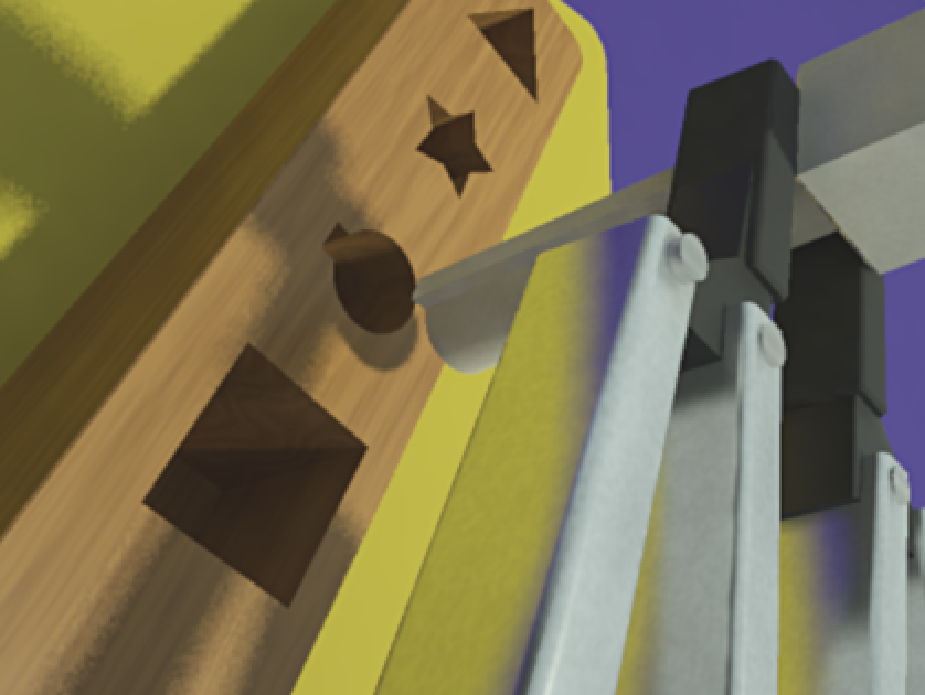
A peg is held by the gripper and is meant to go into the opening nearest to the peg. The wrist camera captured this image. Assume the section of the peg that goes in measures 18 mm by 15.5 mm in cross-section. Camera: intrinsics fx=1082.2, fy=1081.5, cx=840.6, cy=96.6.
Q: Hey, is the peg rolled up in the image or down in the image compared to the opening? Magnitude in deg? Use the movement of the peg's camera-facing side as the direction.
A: down, 6°
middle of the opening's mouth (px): [376, 281]
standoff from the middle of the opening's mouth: 12.1 mm
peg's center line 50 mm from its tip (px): [725, 215]
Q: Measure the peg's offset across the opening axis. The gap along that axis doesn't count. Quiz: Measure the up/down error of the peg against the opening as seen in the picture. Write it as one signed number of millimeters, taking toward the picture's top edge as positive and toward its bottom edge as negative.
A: -11.1 mm
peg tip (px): [458, 326]
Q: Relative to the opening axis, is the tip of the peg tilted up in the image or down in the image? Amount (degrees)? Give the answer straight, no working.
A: down, 3°
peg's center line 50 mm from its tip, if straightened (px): [733, 234]
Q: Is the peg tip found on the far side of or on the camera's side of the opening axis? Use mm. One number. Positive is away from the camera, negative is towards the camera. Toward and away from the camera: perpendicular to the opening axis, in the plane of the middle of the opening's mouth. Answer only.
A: +0.3
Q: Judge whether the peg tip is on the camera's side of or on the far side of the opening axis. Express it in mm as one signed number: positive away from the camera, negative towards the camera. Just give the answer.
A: +0.3
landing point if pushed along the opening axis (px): [399, 346]
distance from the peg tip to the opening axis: 11.1 mm
